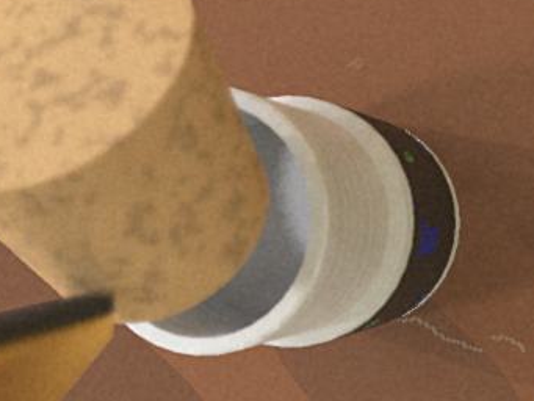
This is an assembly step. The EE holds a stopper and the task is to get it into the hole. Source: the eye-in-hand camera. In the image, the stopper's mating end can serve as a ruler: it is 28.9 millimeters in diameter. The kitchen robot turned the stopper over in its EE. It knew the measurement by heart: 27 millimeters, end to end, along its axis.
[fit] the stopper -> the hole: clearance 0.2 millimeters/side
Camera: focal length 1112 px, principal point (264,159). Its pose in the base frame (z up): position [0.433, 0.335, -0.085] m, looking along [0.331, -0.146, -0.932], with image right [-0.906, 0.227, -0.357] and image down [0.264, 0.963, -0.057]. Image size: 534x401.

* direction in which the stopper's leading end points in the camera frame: [0.32, 0.59, 0.74]
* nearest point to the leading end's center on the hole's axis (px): (157,218)

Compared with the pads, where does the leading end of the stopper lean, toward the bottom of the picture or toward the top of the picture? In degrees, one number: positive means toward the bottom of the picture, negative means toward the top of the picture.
36
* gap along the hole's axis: 11.3 mm

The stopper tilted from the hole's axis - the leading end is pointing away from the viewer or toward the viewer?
toward
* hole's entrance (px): (198,219)

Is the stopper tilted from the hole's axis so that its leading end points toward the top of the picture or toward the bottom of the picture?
down

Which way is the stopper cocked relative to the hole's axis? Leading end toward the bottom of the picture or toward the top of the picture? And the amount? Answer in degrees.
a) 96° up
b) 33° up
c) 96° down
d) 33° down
d
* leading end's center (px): (157,218)

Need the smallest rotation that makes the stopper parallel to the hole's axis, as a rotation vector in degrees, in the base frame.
[-32, 7, 0]

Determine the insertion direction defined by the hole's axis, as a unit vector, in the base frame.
[0.00, 0.00, -1.00]
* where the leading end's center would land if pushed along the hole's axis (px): (198,219)

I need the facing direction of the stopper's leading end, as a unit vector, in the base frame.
[0.11, 0.54, -0.84]

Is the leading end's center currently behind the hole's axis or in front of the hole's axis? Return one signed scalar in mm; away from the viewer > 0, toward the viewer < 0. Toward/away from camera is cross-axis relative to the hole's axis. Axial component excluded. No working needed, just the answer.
0.0

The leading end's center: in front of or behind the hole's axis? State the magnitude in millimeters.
0.0 mm
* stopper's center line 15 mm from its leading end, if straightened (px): (91,217)
